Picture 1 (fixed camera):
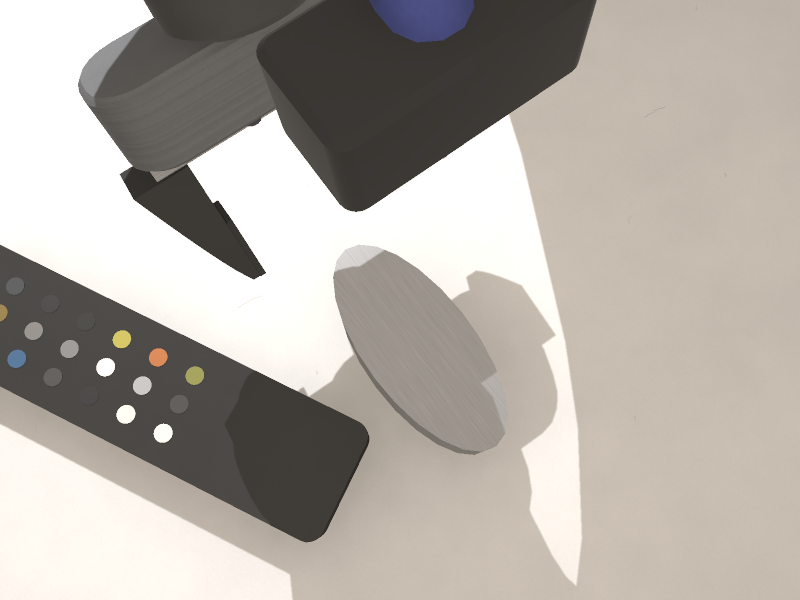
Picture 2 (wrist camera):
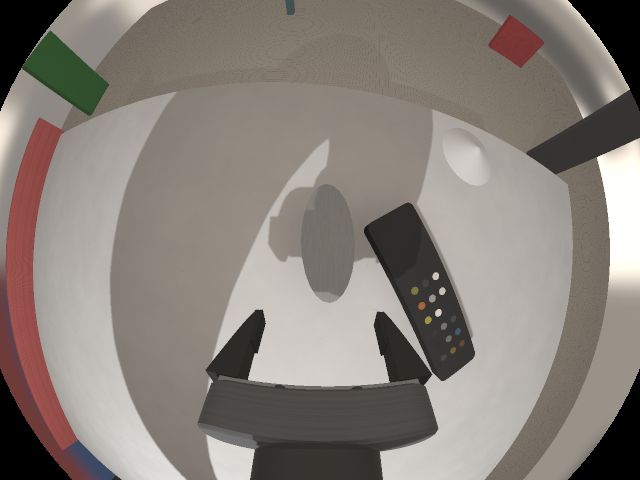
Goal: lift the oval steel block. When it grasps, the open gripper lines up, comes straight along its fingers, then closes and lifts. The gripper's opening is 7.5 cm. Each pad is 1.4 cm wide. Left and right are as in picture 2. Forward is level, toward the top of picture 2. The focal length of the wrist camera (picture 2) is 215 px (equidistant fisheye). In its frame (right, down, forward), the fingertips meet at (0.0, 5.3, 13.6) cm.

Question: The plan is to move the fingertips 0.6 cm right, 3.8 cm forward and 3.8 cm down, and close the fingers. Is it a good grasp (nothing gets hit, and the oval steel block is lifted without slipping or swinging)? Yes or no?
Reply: Yes
